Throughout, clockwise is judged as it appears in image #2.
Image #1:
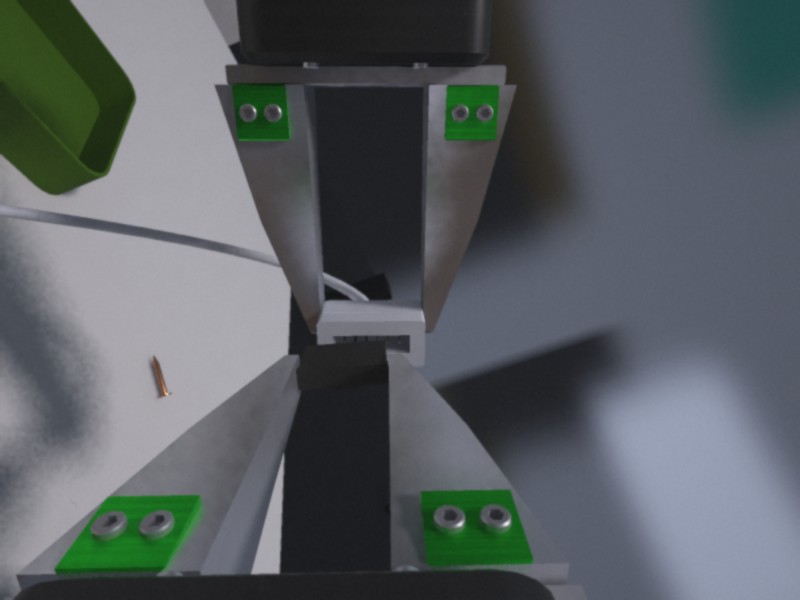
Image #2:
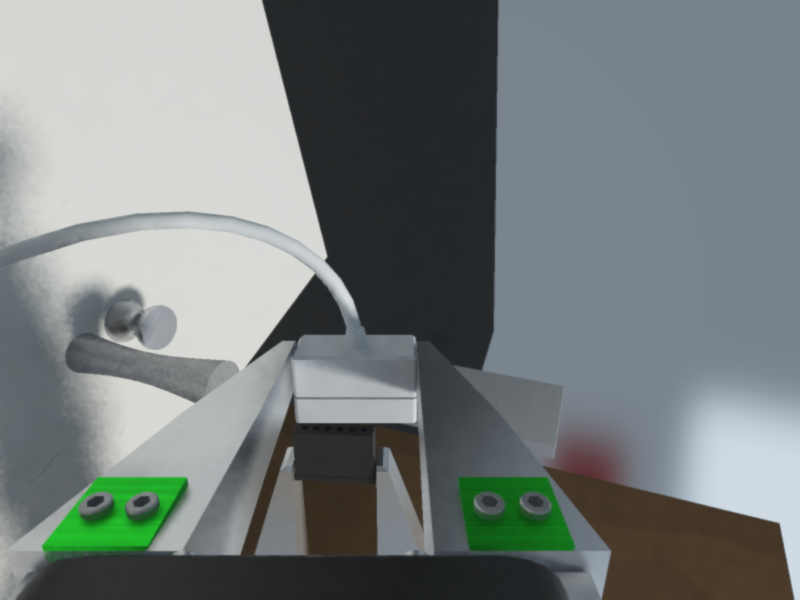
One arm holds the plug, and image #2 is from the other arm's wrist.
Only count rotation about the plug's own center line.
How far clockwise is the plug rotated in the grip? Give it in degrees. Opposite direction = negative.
3.9
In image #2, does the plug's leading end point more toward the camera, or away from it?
toward
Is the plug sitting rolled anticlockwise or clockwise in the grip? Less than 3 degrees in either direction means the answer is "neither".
clockwise
